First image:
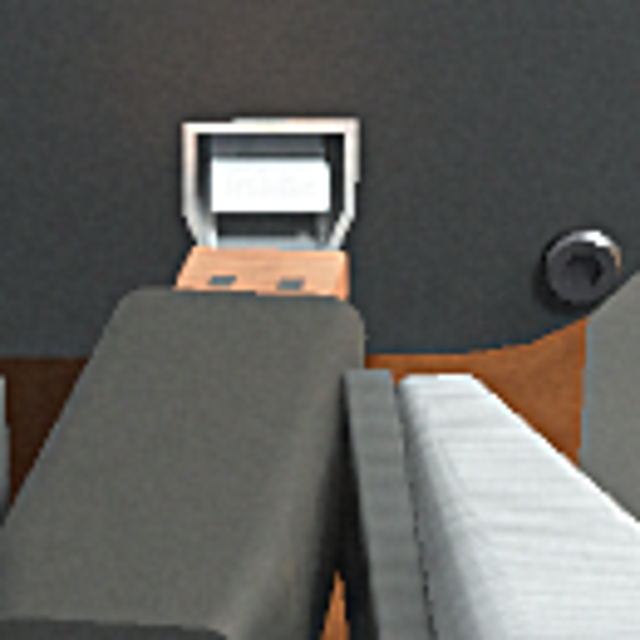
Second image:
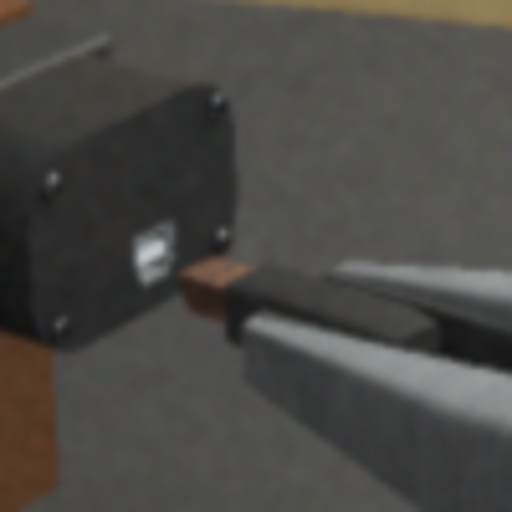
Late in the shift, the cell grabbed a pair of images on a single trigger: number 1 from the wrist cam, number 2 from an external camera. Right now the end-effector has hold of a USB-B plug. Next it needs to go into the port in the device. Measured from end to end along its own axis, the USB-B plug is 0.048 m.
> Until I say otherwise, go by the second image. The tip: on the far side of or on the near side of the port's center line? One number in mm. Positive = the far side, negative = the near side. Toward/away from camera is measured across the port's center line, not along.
1.3

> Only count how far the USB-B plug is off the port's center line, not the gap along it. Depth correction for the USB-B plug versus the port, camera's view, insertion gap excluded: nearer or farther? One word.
nearer

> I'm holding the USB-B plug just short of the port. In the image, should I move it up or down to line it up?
up

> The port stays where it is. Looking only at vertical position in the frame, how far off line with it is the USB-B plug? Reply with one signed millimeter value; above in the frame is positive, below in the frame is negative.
-2.8 mm

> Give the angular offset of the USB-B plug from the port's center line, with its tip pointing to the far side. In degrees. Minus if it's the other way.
9.7
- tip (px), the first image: (270, 314)
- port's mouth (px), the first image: (269, 197)
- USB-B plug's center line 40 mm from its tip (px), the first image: (148, 636)
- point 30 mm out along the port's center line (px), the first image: (292, 427)
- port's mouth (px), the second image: (154, 254)
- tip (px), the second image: (198, 285)
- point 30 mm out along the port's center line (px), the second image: (303, 297)
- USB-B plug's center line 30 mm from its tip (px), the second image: (330, 330)
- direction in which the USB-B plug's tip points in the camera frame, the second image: [-0.64, -0.15, 0.75]
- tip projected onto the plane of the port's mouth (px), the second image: (154, 272)
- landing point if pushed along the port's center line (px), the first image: (264, 250)
